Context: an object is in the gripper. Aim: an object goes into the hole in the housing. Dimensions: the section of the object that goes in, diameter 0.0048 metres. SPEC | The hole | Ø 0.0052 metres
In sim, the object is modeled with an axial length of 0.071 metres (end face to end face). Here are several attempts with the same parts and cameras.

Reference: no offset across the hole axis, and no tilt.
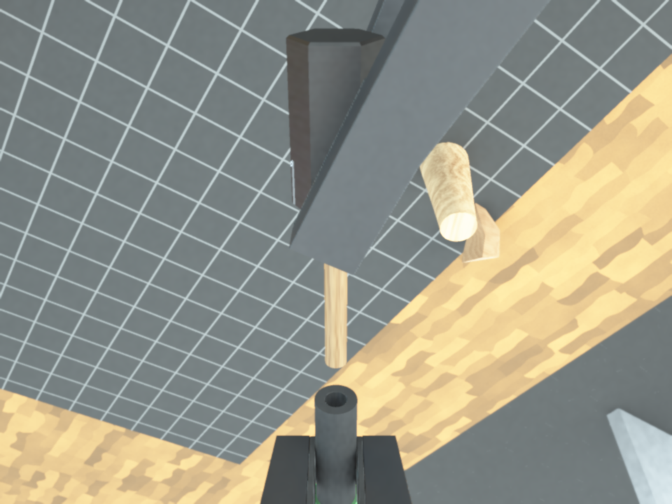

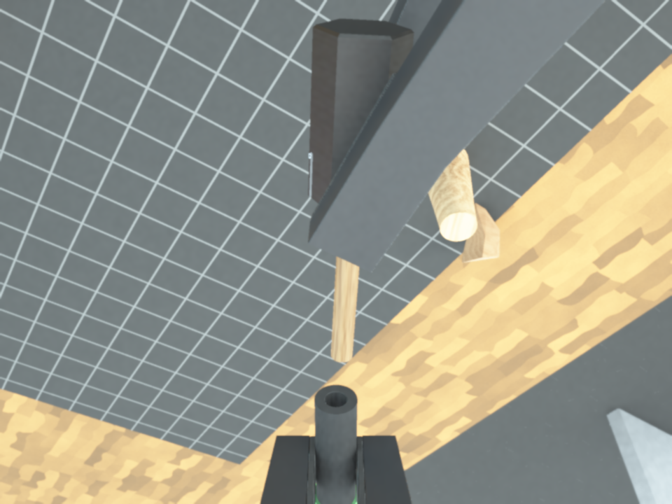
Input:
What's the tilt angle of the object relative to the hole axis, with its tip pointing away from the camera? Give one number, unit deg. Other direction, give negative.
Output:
1.4

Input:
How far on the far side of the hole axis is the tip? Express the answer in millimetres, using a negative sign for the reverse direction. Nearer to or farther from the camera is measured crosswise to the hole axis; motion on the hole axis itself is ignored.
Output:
0.0

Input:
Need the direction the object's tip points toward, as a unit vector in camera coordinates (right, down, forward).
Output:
[-0.05, 0.86, 0.50]

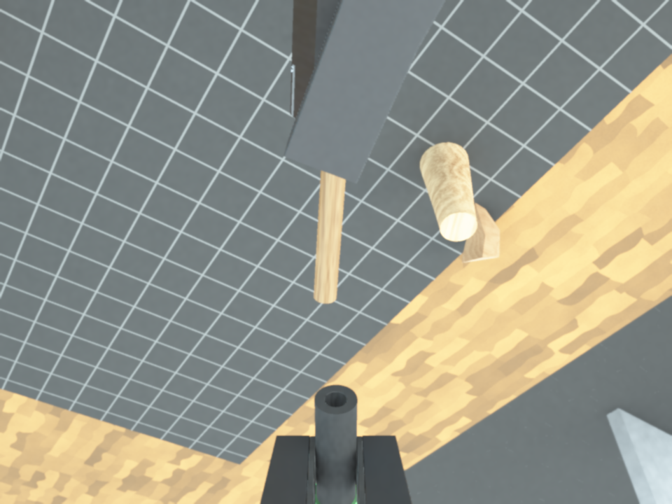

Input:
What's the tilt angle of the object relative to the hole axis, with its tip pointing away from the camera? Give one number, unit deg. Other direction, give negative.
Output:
0.8

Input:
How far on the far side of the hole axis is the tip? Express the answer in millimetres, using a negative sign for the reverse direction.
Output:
-0.2

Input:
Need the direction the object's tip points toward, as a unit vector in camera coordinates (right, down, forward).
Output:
[-0.06, 0.87, 0.49]

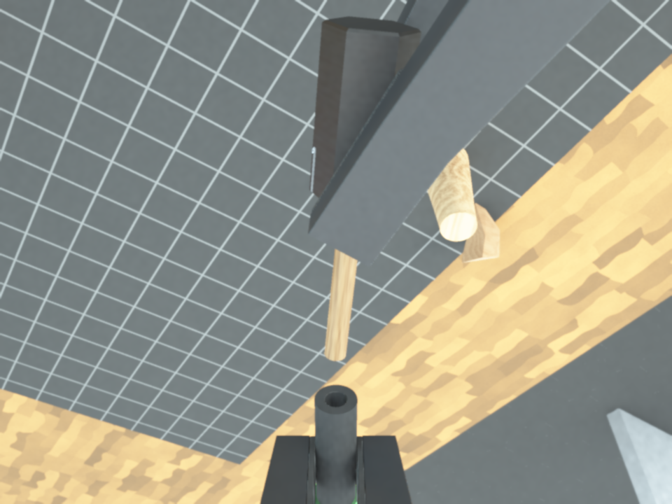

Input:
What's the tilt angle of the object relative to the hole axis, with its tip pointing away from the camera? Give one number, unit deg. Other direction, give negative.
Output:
-0.2

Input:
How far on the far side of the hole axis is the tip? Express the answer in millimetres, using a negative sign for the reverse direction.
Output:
0.0

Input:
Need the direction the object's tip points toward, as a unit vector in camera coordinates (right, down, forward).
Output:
[-0.09, 0.88, 0.47]

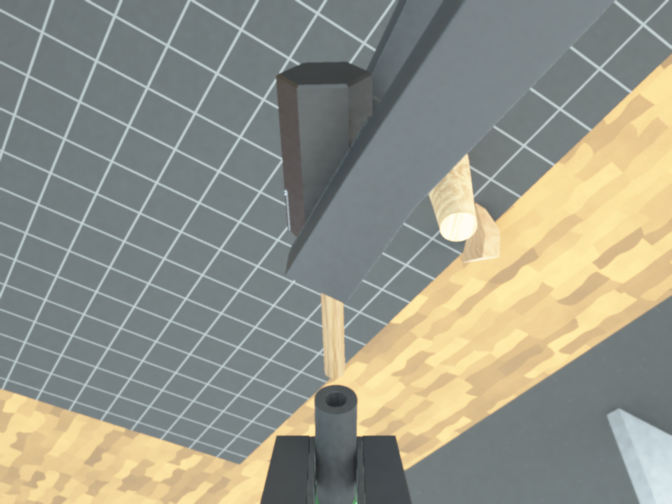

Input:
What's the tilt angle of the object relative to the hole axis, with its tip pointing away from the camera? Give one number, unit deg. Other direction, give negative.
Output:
3.4

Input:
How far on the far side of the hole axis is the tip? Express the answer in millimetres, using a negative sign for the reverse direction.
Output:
4.0

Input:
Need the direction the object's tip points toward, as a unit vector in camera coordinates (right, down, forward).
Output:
[0.03, 0.85, 0.53]

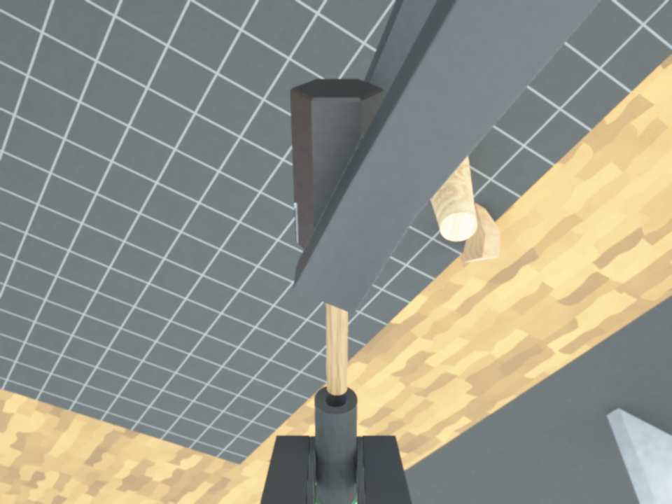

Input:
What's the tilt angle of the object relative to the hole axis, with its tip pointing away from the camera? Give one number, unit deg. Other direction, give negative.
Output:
0.0

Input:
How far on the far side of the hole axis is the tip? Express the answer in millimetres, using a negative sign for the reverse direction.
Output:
1.7

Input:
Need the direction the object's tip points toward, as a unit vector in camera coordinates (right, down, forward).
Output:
[0.00, 0.88, 0.48]

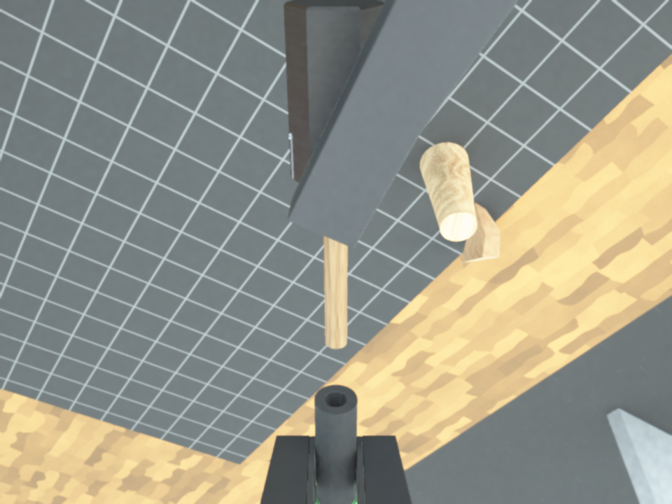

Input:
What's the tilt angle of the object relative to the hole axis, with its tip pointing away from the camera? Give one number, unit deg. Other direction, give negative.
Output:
0.0

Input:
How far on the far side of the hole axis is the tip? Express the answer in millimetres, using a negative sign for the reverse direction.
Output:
0.0

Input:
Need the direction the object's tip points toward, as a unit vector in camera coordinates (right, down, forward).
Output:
[0.00, 0.88, 0.48]

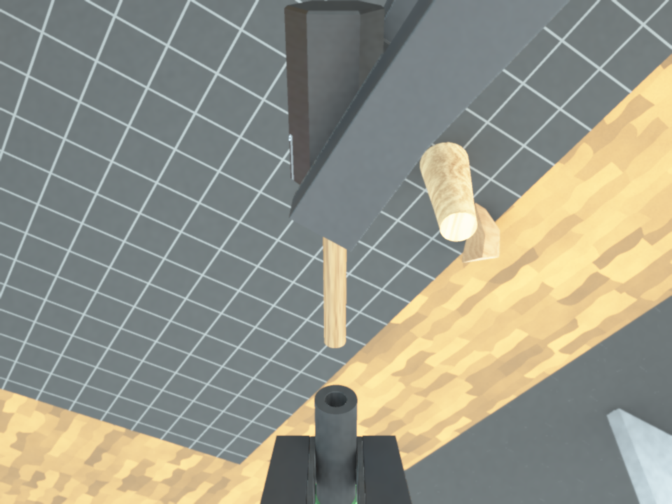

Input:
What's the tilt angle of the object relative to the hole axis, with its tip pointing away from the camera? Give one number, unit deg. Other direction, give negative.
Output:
0.0

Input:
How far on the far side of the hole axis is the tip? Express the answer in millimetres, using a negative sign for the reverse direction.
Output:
1.3

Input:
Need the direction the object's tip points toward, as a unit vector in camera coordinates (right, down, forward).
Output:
[0.00, 0.88, 0.48]
